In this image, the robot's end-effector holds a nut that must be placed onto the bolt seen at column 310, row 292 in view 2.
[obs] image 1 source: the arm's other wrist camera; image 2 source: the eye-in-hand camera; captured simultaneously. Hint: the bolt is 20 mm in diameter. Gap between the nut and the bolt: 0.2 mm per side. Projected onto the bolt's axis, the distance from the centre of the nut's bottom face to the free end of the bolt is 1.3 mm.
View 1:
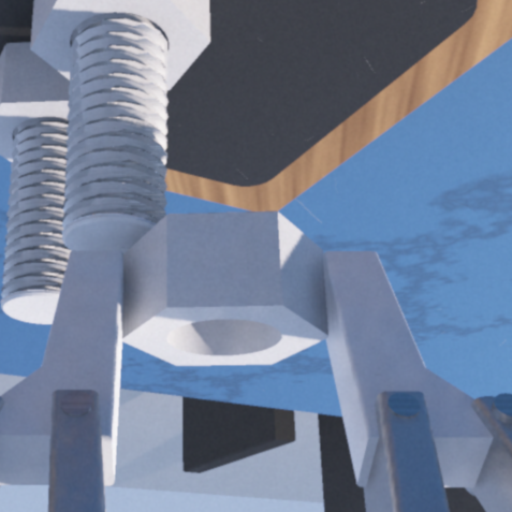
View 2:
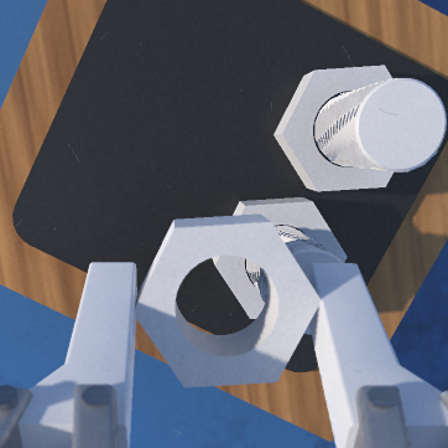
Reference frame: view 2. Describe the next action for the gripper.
Move the nut 19.9 mm right and 0.8 mm toward the bottom of the picture. Then guide it straight on.
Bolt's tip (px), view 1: [114, 242]
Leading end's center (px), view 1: [222, 251]
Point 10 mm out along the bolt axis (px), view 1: [112, 293]
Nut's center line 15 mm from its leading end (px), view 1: [224, 328]
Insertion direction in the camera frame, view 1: [0.01, -0.93, 0.38]
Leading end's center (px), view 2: [220, 289]
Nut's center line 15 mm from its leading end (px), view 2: [226, 304]
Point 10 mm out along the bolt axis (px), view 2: [320, 302]
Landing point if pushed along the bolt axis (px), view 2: [220, 288]
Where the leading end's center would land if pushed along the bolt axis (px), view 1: [221, 244]

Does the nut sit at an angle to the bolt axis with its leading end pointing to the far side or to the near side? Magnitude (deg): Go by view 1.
0 degrees

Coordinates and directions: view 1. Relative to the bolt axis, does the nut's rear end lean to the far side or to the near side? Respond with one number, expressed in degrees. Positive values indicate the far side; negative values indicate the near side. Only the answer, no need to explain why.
0
